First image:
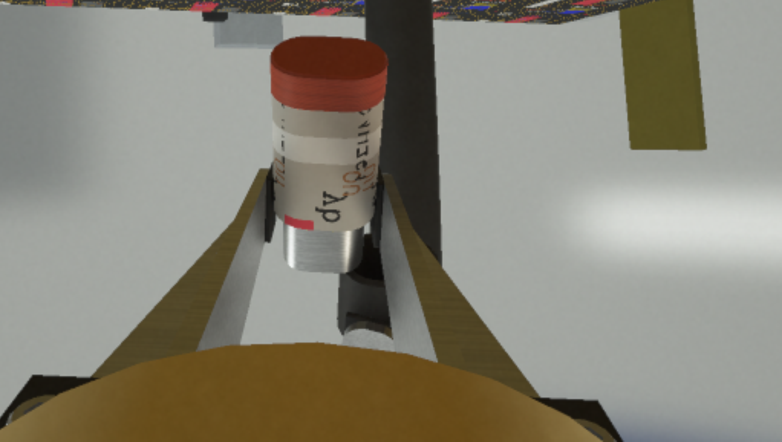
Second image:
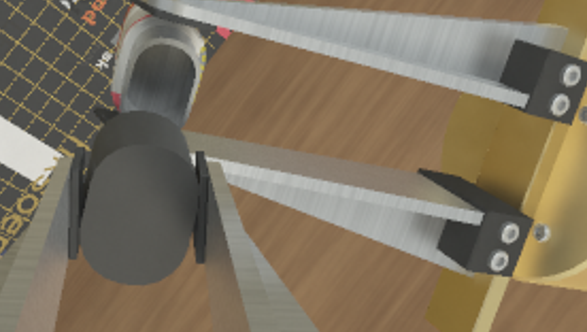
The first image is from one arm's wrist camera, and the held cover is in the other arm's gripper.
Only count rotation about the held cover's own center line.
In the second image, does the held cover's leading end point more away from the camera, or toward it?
Away
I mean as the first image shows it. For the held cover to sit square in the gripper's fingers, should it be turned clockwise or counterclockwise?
Clockwise
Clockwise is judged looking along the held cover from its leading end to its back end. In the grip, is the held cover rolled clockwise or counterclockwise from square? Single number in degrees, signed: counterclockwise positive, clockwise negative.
+11
